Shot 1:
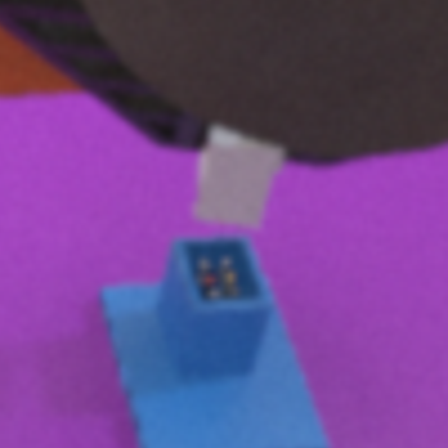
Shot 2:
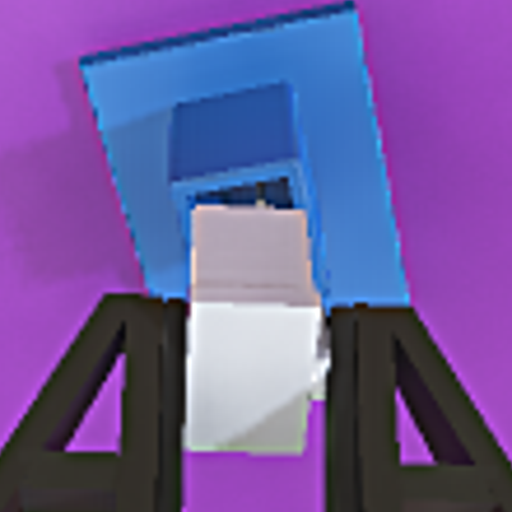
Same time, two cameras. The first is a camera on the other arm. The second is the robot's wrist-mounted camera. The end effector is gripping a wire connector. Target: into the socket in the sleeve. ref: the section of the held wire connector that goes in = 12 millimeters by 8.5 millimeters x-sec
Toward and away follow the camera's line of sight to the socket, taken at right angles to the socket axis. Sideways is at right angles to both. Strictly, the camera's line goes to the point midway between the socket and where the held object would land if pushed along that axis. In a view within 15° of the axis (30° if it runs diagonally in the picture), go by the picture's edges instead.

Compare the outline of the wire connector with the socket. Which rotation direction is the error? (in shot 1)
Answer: Clockwise

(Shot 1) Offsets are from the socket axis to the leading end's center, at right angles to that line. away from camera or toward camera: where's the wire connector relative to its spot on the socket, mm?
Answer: away from camera, 4.1 mm

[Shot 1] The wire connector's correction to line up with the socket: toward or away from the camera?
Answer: Toward

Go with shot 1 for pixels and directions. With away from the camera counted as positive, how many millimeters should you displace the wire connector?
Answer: -4.1 mm

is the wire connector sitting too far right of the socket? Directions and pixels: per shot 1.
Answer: no

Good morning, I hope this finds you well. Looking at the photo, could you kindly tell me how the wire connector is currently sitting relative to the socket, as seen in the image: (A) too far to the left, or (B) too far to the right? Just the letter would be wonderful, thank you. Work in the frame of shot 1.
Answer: A

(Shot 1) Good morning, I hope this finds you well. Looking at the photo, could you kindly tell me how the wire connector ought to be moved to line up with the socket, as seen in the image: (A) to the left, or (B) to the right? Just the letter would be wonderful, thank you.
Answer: B
